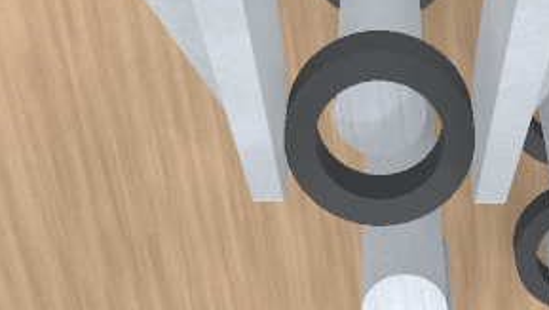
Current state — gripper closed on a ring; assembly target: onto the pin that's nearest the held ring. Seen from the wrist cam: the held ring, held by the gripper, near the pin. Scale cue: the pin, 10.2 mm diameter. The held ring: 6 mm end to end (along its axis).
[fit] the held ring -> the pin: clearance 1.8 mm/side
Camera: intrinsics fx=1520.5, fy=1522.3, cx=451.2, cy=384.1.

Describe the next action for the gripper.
It's lined up and straight, so guide it straight on.

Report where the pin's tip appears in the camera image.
(379, 113)

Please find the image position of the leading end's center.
(379, 118)

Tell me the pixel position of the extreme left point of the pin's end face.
(333, 113)

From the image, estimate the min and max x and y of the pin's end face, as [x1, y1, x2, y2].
[333, 69, 426, 155]

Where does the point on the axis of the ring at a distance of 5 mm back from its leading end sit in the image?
(379, 137)

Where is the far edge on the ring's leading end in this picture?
(379, 200)

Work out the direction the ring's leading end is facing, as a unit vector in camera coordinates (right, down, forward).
[-0.04, -0.57, 0.82]

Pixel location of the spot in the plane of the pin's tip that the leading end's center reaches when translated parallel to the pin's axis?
(379, 113)
